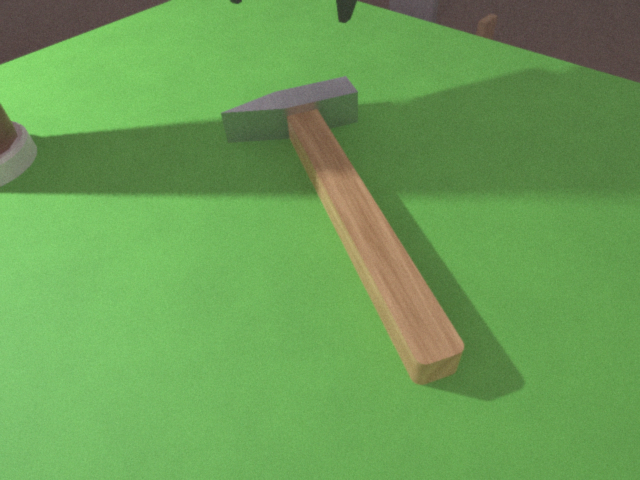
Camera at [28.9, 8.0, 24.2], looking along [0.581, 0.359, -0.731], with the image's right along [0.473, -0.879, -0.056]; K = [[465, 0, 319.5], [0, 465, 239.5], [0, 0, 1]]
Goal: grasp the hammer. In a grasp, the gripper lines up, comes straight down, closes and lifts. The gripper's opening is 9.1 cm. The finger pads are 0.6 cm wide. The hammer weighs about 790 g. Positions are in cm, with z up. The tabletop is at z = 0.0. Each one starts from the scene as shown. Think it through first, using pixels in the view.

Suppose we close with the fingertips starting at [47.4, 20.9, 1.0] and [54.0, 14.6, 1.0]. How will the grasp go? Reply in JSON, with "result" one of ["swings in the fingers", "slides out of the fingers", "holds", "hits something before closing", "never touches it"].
Open fingertips: [301, 232] and [420, 200]
Their height above the table: 1.0 cm
Way in: clear.
The fingers overlap it by 1.3 cm from their tips.
Width at the pads: 2.7 cm
Once gripped, the pads press on it head-on.
Weight: about 790 g
Center of mass: [307, 120], 12.5 cm horizontally from the middle of where it's gripped
That's more twist than the pads can resist.
Answer: {"result": "swings in the fingers"}

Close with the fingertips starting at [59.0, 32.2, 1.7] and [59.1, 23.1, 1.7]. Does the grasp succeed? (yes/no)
Open fingertips: [256, 106] and [346, 128]
Their height above the table: 1.7 cm
Way in: clear.
The fingers overlap it by 1.3 cm from their tips.
They meet a corner or a slope.
That's too steep for friction to hold.
Answer: no
